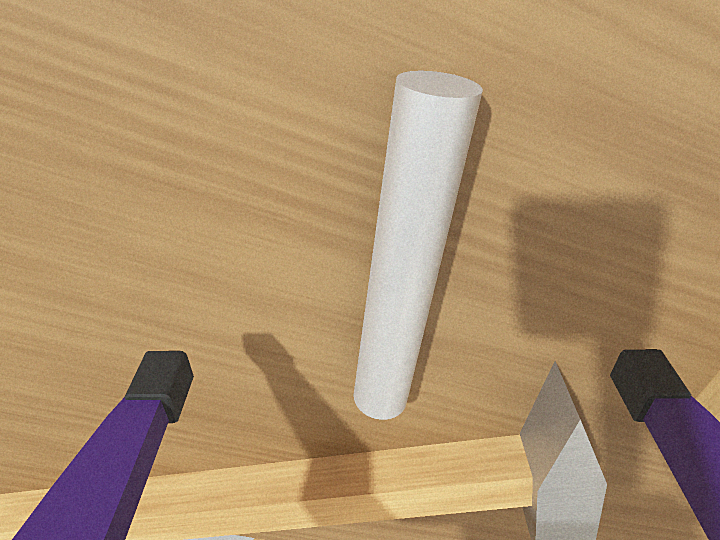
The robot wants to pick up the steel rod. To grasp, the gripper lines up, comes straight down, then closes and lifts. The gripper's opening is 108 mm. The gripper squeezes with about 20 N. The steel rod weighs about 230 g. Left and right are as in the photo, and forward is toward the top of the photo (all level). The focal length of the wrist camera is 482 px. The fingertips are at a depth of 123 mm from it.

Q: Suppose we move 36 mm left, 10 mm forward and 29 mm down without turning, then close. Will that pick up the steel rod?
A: Yes

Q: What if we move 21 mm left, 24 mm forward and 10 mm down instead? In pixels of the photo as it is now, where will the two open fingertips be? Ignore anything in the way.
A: [95, 263] and [542, 261]
